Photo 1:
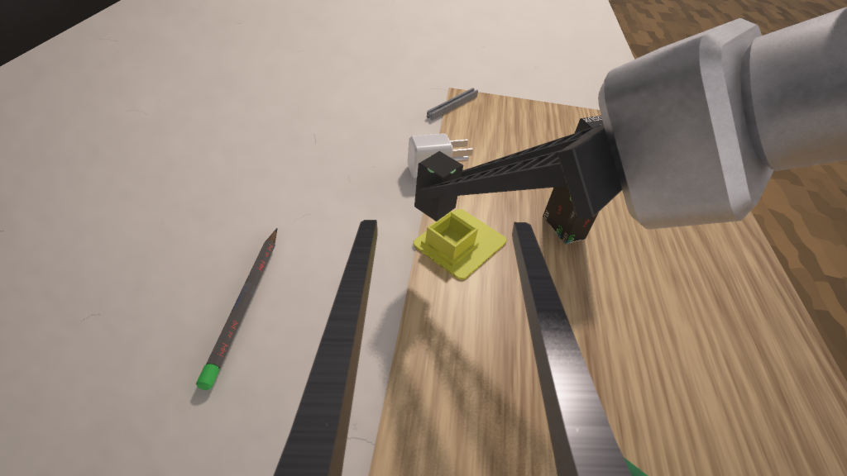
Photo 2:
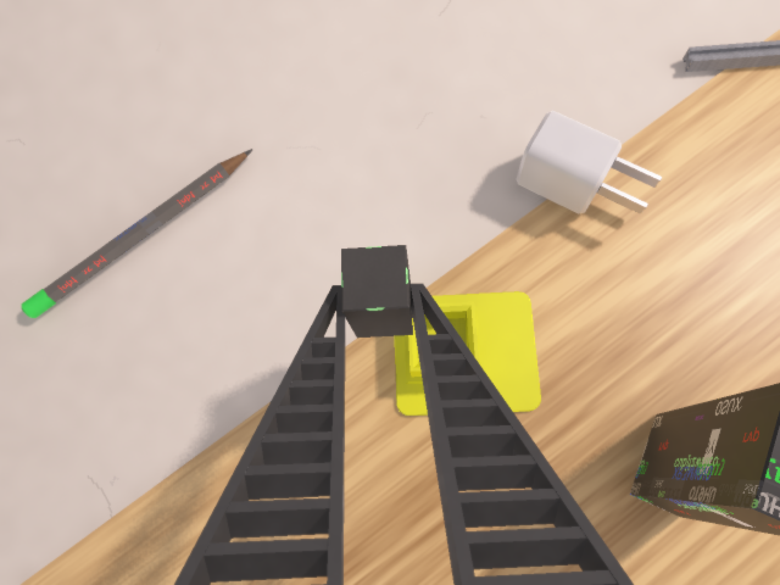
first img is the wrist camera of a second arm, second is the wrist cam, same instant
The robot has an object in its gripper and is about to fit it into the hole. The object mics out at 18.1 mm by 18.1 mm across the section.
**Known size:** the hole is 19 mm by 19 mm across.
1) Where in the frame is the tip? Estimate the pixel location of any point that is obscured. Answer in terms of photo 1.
[434, 207]
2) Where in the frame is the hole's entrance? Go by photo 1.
[452, 227]
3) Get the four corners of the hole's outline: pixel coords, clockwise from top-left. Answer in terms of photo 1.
[433, 227], [451, 214], [472, 228], [454, 242]
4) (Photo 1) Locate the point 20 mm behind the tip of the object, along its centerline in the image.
[438, 182]
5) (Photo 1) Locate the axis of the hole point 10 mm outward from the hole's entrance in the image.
[454, 217]
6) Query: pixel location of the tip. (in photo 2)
[384, 309]
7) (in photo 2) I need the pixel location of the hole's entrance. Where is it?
[442, 336]
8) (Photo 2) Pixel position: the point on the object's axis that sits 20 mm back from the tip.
[378, 291]
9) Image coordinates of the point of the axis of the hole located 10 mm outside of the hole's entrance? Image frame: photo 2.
[443, 329]
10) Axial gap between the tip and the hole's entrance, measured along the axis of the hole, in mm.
28.1 mm
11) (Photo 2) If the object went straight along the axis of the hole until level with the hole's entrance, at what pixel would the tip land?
[390, 329]
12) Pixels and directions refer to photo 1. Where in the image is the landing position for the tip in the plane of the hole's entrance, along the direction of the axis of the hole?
[430, 239]
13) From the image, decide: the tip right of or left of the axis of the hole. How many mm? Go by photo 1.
13.6 mm left
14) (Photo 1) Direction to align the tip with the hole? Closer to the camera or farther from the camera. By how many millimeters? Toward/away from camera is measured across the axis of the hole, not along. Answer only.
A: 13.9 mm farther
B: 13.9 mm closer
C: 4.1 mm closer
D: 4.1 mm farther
A
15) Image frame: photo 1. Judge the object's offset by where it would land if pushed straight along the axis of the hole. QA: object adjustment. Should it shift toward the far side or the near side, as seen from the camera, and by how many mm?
Far side, 13.9 mm
